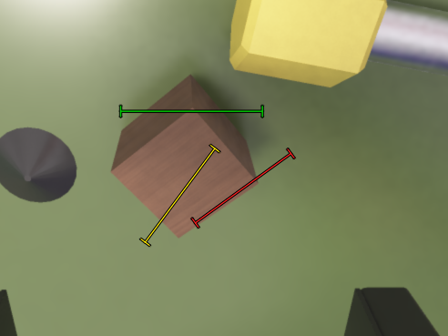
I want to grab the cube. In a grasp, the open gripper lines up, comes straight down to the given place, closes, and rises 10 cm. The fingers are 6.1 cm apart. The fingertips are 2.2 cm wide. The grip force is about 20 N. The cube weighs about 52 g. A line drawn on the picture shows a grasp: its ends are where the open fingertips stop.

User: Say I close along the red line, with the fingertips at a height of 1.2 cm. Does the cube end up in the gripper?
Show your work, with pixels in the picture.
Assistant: Open fingertips: (195, 222) and (290, 153)
Way in: clear.
Between the pads: nothing. They close 0.4 cm to the side of it.
Answer: No
